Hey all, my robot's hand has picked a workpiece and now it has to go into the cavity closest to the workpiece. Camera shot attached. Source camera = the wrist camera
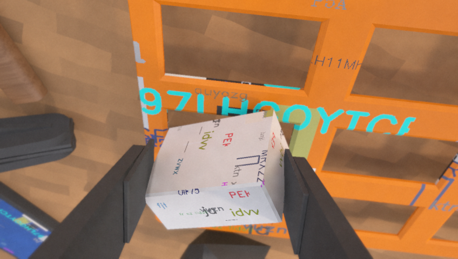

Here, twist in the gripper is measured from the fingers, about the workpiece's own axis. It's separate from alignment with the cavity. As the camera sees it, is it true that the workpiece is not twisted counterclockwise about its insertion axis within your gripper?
No
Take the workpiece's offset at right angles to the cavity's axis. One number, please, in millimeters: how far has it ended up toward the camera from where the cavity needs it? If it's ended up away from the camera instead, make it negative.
+6.1 mm
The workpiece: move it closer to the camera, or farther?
Farther
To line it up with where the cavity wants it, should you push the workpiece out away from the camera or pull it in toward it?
Push out
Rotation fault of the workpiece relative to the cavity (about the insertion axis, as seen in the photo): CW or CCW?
CCW
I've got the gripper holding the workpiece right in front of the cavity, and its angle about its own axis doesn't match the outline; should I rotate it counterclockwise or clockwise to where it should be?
Rotate it 25.7° clockwise.
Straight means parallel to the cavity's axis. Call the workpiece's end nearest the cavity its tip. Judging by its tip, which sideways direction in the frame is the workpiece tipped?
Right
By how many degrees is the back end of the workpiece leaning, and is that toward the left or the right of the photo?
5.5°, toward the left.
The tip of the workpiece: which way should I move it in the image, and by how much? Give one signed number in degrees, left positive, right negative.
5.5°
